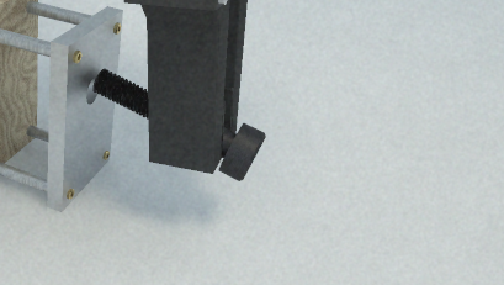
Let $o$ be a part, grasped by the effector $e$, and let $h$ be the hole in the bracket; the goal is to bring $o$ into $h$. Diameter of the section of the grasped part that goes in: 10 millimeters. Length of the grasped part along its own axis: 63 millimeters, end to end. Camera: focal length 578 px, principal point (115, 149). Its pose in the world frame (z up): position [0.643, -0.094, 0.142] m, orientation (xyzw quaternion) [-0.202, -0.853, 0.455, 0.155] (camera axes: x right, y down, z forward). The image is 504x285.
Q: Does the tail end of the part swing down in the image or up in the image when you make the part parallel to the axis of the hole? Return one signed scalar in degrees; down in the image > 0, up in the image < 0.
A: -10.6
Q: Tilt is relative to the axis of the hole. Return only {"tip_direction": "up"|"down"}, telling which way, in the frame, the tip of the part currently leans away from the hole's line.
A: {"tip_direction": "up"}
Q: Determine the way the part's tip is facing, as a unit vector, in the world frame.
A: [0.56, -0.80, 0.20]
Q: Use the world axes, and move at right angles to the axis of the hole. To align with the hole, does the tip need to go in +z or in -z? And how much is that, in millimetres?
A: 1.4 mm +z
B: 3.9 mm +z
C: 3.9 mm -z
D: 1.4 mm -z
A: C
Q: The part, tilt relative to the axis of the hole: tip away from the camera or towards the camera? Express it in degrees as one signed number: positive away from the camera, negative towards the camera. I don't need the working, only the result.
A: -4.8
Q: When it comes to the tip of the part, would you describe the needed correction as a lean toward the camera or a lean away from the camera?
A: Away
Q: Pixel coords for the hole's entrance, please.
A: (93, 91)
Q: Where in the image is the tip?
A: (99, 79)
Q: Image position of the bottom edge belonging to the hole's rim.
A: (89, 104)
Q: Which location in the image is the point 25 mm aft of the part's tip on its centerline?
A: (158, 109)
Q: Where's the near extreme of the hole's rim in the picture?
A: (87, 89)
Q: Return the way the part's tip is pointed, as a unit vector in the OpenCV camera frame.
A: [-0.86, -0.46, 0.22]
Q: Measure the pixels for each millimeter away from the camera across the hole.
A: 1.0
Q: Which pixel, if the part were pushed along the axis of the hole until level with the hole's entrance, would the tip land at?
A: (96, 79)
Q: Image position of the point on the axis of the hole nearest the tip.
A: (95, 91)
